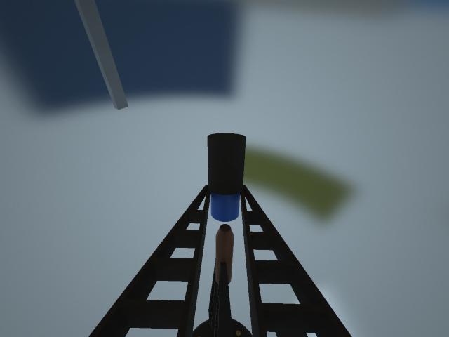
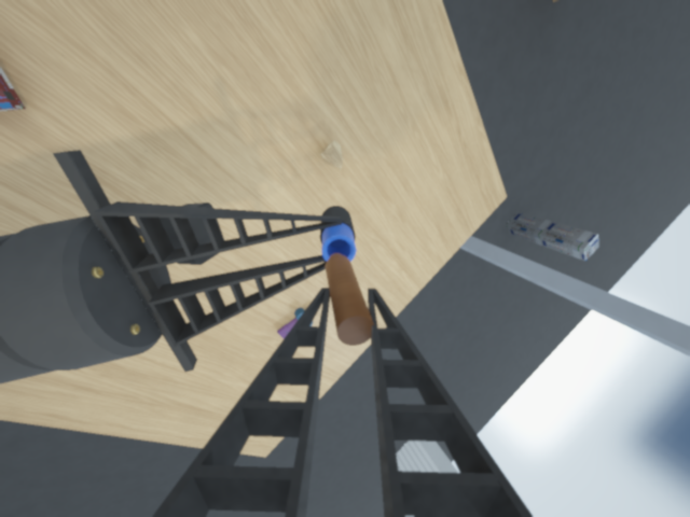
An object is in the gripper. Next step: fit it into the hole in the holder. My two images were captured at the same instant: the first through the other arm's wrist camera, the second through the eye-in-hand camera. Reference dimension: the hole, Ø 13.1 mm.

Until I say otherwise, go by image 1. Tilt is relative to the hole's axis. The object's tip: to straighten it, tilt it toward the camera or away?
Away, by 5°.
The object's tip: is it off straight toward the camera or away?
Toward, by 5°.
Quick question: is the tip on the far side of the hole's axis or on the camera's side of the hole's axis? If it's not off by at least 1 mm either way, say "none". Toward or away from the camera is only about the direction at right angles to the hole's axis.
Camera's side
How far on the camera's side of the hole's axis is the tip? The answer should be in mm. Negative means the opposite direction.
2
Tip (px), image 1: [225, 227]
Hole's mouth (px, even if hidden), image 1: [224, 213]
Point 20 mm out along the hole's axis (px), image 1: [224, 237]
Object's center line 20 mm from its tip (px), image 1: [224, 248]
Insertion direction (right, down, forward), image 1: [0.02, -0.94, -0.35]
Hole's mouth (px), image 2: [339, 251]
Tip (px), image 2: [336, 259]
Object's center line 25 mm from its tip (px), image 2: [343, 286]
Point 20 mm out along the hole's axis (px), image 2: [340, 269]
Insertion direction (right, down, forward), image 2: [-0.06, -0.45, 0.89]
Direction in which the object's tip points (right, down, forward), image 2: [-0.15, -0.44, 0.88]
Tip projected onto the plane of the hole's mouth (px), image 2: [335, 251]
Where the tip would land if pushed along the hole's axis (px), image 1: [225, 215]
